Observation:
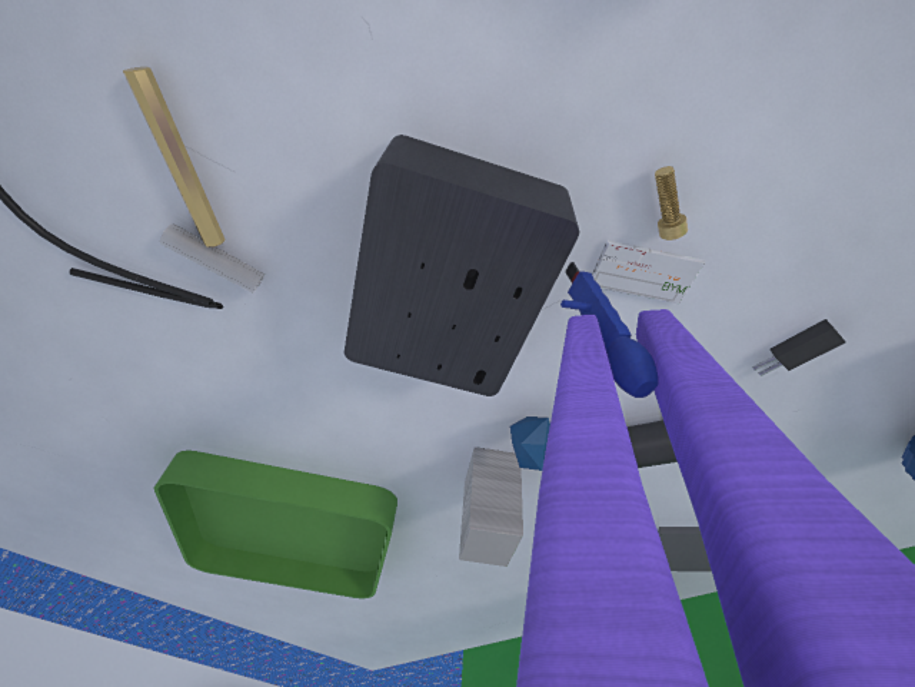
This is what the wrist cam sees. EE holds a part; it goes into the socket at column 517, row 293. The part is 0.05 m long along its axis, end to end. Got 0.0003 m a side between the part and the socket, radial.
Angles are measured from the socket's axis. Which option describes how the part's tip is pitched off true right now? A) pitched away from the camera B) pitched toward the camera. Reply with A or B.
B

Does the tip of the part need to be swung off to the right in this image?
Yes.

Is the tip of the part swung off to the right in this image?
No.

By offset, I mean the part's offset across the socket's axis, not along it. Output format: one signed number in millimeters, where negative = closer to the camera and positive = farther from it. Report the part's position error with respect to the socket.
-9.1

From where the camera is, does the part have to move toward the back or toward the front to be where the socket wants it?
back

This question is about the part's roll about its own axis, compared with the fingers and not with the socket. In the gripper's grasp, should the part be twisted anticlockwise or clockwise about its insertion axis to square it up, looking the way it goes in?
Anticlockwise

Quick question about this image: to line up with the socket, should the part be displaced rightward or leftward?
It should be displaced leftward.
